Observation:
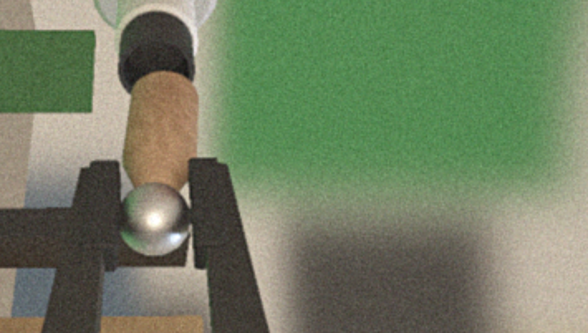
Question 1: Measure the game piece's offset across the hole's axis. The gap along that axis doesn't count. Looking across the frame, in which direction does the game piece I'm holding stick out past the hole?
To the right.
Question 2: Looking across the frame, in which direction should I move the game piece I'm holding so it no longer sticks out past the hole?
To the left.
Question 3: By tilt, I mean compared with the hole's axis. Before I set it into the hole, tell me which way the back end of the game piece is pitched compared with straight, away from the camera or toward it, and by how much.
Away from the camera by 5°
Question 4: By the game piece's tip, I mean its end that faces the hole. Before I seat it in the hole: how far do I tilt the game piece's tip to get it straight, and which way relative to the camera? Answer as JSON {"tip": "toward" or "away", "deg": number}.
{"tip": "away", "deg": 5}
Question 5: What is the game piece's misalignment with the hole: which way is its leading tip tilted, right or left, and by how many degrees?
Right, 4 degrees
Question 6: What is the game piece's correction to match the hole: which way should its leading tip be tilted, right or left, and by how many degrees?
Left, 4 degrees
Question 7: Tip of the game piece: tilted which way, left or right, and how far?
4° to the right
